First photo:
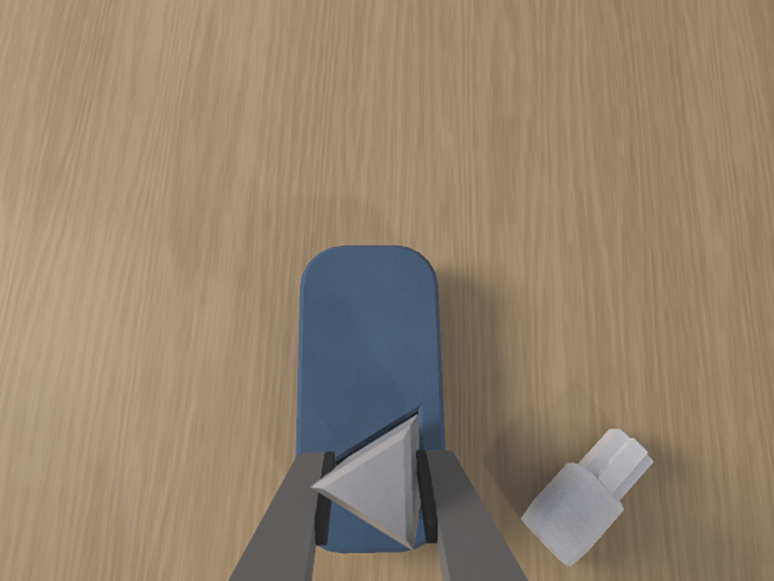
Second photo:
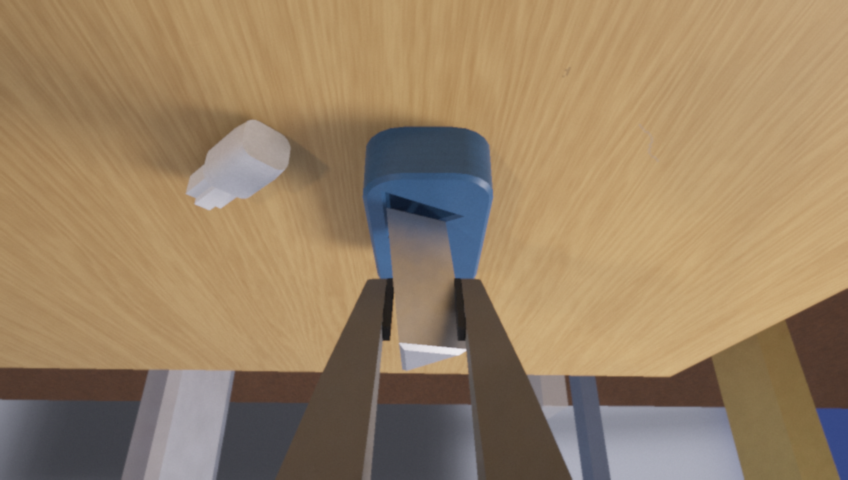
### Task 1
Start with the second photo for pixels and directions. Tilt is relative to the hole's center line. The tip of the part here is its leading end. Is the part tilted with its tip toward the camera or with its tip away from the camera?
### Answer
It's tilted 5° with its tip away from the camera.

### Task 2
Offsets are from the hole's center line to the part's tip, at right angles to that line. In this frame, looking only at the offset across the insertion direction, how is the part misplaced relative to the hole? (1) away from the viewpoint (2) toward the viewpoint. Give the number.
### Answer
1

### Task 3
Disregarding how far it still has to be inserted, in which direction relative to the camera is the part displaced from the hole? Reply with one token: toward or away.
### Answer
away

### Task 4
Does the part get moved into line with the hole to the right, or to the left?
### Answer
right

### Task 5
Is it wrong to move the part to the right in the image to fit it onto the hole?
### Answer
No

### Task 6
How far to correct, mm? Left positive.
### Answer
-1 mm

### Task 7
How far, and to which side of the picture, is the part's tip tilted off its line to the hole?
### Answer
6° to the left

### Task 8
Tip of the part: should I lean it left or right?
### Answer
Right.

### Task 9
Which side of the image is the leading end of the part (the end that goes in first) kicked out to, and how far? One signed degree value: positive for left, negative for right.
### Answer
6°
